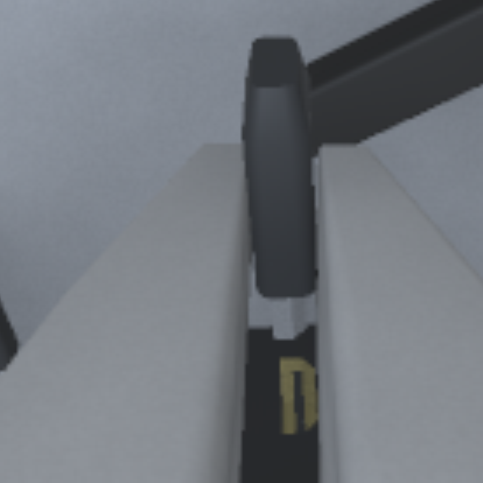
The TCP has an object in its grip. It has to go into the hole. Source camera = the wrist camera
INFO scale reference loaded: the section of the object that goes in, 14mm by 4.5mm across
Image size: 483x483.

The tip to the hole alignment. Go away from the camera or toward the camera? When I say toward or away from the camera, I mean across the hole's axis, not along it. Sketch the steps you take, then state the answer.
Tip at (290,303), hole at (298,393)
Gap along the axis ≈ 15.1 mm
Pushed straight in, it lands at (296,382)
Its miss has a component of 11.6 px away from the camera
Scale that way ≈ 4.97 px/mm
Offset = 11.6 / 4.97 = 2.3 mm
Answer: toward
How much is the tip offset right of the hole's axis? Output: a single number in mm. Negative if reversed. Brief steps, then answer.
Tip at (290,303), hole at (298,393)
Gap along the axis ≈ 15.1 mm
Pushed straight in, it lands at (296,382)
Its miss has a component of 1.1 px left
Scale that way ≈ 6.75 px/mm
Offset = 1.1 / 6.75 = 0.2 mm
Answer: -0.2
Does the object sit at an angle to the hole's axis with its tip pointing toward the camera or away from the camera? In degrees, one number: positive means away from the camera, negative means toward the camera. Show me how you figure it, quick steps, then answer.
Tip at (290,303)
30 mm back along its center line: (278,126)
If it were straight, that would be at (277,119)
The difference has a component of 6.7 px toward the camera
At about 3.91 px/mm, that's 6.7 / 3.91 = 1.7 mm
Its rear end leans asin(1.7 / 30) = 3° that way, so its tip points away from the camera
Answer: +3
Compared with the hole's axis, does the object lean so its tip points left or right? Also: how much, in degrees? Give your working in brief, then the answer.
Tip at (290,303)
30 mm back along its center line: (278,126)
If it were straight, that would be at (277,119)
The difference has a component of 0.7 px right
At about 7.95 px/mm, that's 0.7 / 7.95 = 0.1 mm
Its rear end leans asin(0.1 / 30) = 0° that way
Answer: 0°
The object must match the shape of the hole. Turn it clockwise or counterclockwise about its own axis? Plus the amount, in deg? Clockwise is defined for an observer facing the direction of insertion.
2° counterclockwise
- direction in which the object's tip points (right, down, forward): [0.06, 0.85, 0.53]
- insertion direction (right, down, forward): [0.06, 0.88, 0.48]
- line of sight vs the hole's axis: 45°
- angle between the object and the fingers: 87°
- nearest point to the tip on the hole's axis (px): (292,314)
